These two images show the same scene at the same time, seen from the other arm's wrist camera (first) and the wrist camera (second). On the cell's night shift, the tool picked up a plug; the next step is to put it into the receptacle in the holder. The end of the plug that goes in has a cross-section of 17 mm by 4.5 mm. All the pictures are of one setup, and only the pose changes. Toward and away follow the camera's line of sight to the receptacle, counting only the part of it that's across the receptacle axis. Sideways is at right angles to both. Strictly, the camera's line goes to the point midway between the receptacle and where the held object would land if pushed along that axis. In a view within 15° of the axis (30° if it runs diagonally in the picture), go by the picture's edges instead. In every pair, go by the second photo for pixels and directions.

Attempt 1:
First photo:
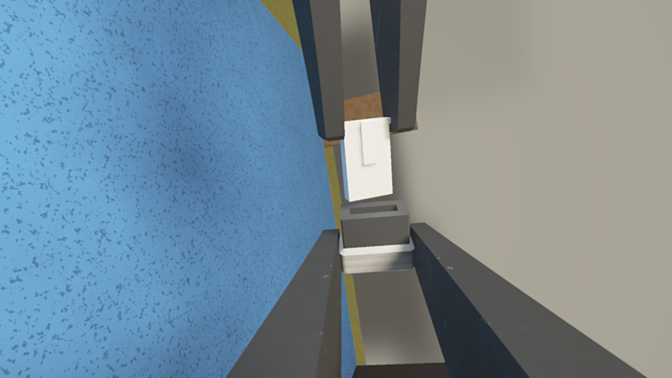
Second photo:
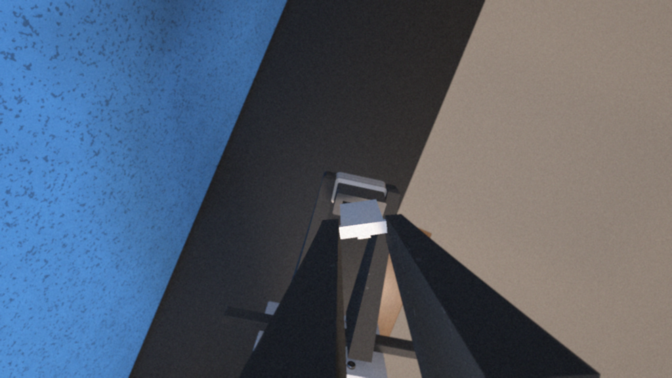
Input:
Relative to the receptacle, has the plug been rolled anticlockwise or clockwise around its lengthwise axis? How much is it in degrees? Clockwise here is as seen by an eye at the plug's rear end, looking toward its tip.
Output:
anticlockwise, 21°

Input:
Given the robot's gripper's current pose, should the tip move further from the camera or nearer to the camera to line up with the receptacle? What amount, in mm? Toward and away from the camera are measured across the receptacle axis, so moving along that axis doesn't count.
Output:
further, 4 mm

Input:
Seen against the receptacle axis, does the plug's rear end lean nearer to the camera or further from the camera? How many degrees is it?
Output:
nearer, 9°
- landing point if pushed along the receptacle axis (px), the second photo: (358, 202)

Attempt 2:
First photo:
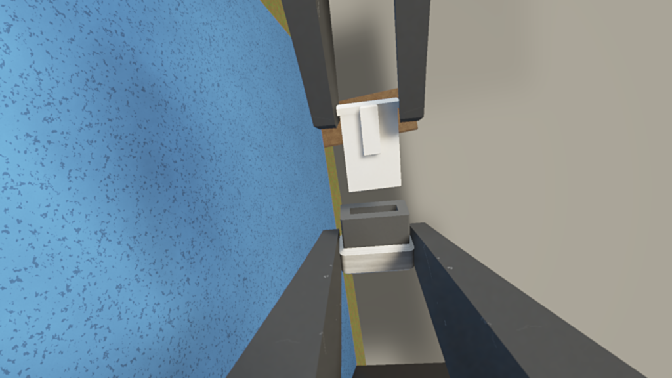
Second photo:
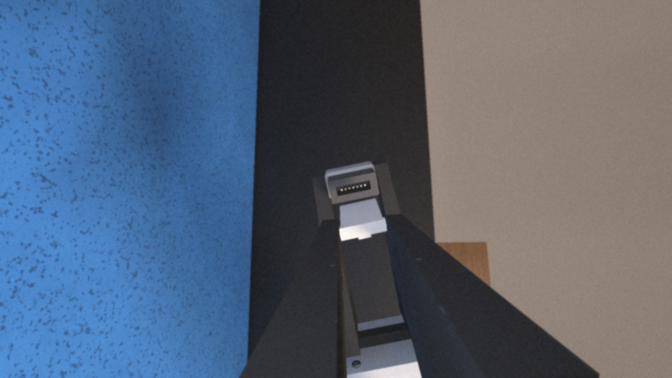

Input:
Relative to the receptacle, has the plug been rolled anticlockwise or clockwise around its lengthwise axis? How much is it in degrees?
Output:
anticlockwise, 1°

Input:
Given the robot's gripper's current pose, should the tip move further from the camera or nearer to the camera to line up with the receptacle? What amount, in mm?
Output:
nearer, 6 mm

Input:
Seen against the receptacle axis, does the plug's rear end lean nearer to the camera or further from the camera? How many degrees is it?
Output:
further, 1°
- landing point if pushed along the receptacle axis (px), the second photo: (356, 199)

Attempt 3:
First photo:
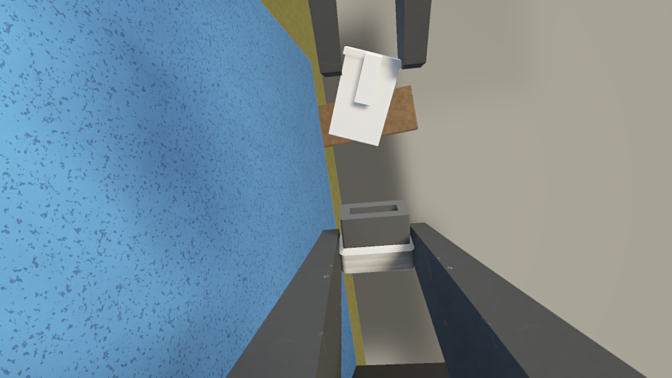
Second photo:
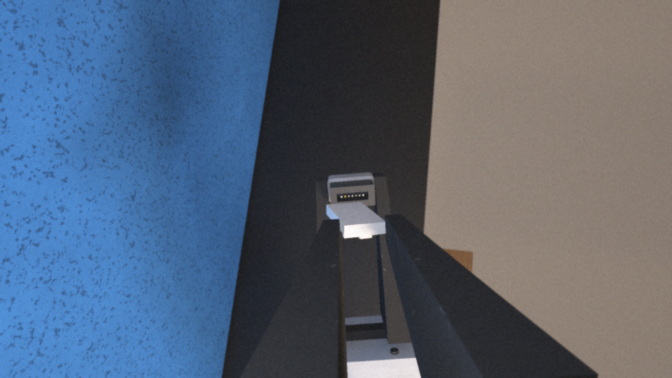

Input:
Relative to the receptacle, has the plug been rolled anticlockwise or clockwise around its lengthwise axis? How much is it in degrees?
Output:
clockwise, 6°

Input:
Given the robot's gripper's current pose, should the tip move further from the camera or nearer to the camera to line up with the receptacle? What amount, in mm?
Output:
further, 4 mm
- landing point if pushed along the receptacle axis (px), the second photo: (342, 191)

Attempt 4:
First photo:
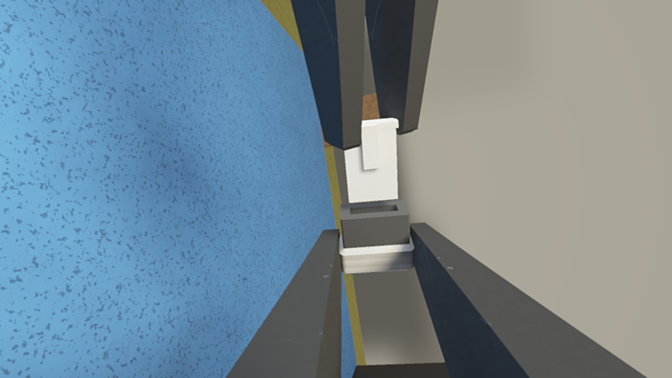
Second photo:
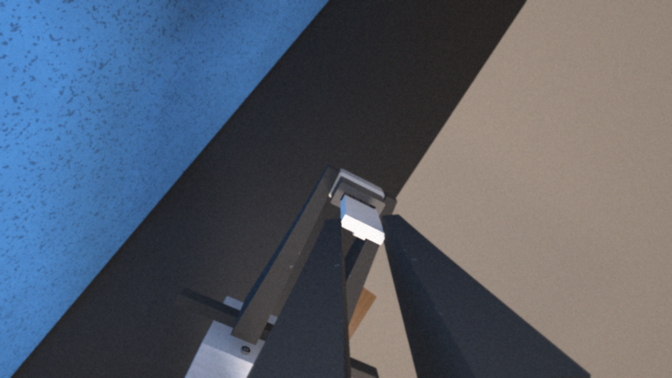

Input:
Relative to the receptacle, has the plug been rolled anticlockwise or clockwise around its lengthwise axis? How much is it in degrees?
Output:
0°

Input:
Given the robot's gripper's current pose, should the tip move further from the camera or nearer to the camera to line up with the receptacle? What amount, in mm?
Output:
0 mm

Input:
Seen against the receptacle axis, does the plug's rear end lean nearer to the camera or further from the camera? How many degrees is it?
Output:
0°
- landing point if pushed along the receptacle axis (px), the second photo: (358, 203)

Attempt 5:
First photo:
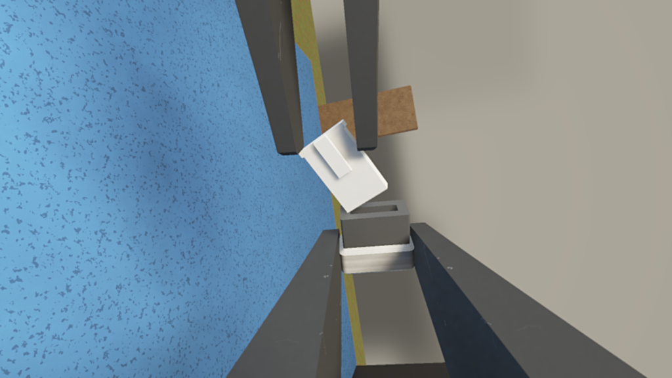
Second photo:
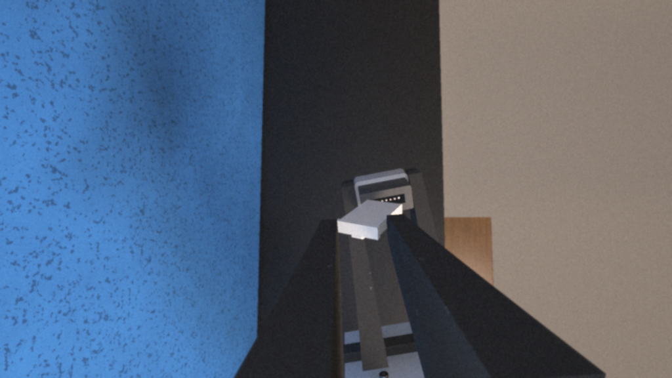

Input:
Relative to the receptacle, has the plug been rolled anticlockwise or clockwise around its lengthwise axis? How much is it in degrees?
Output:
clockwise, 7°
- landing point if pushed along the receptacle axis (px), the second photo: (383, 202)

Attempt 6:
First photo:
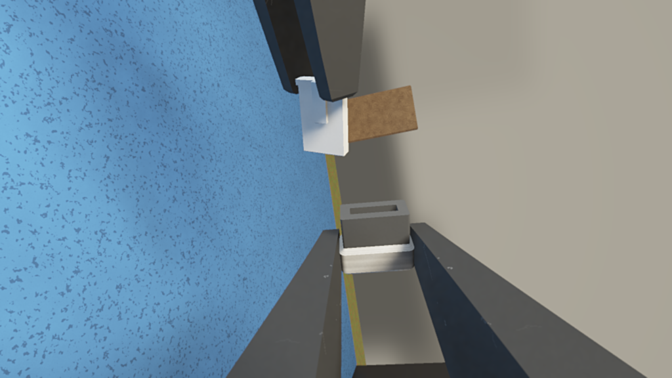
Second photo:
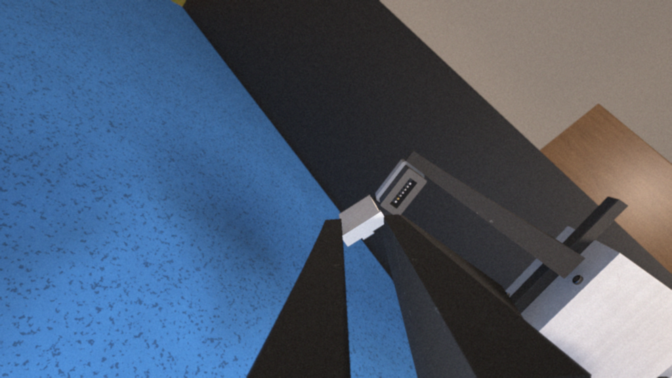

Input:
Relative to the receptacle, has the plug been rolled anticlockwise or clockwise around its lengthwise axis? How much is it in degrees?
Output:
clockwise, 22°

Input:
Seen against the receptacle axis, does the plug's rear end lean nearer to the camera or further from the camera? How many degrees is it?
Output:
further, 2°
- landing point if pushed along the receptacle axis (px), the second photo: (356, 198)
